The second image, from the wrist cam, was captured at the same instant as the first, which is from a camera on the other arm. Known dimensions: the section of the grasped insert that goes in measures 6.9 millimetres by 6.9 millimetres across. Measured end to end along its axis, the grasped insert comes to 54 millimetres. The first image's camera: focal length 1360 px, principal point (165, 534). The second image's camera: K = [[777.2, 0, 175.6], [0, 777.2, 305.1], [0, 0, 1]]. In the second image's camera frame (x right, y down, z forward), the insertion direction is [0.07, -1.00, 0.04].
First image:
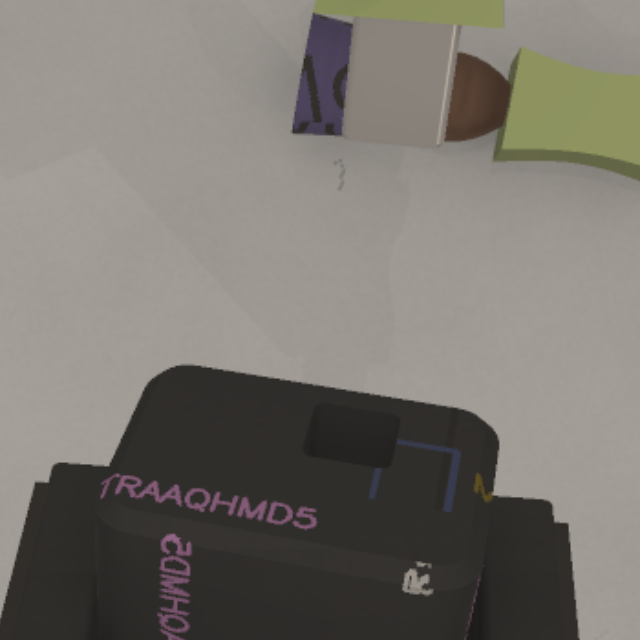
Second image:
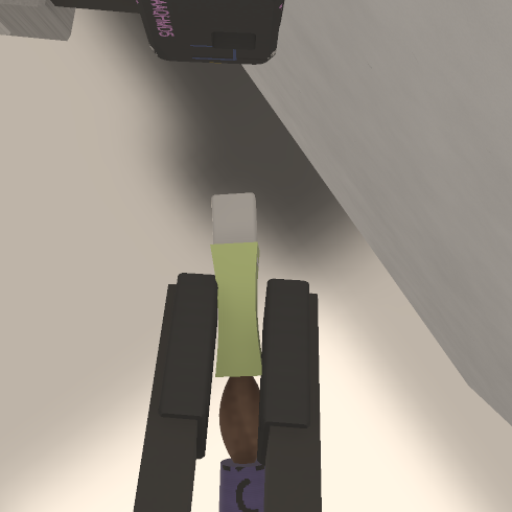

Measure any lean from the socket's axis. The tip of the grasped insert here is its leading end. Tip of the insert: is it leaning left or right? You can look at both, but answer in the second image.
Left.

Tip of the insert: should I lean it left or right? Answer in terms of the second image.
Right.
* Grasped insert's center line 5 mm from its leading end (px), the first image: (404, 55)

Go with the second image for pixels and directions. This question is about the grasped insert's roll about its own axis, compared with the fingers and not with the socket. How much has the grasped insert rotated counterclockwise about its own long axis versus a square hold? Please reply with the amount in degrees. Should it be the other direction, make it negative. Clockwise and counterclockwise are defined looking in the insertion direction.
+3
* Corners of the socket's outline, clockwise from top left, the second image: (210, 31), (256, 33), (255, 50), (212, 48)
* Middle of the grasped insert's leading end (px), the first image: (394, 127)

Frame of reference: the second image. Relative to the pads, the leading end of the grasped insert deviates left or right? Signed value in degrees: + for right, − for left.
-6
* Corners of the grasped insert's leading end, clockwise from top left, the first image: (349, 106), (446, 115), (443, 150), (340, 140)
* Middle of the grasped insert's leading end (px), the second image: (234, 197)

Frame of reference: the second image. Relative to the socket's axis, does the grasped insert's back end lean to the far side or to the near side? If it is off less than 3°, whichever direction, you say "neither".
neither
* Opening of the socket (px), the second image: (233, 41)
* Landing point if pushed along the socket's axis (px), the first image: (355, 421)
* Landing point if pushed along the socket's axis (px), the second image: (244, 41)

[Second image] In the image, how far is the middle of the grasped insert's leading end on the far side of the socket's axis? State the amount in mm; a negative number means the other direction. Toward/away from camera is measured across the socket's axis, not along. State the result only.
0
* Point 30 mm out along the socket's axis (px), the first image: (398, 82)
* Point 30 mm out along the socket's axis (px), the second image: (221, 222)

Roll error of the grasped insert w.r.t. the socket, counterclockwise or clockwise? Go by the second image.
Counterclockwise

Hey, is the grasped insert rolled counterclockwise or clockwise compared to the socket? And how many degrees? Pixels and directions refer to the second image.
Counterclockwise, 3°
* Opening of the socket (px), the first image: (352, 434)
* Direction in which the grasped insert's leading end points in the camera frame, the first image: [-0.02, 0.80, 0.60]

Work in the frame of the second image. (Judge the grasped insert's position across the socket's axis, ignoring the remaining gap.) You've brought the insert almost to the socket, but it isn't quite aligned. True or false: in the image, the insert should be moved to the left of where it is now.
True

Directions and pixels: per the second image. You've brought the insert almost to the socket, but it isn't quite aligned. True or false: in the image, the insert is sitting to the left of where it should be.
False
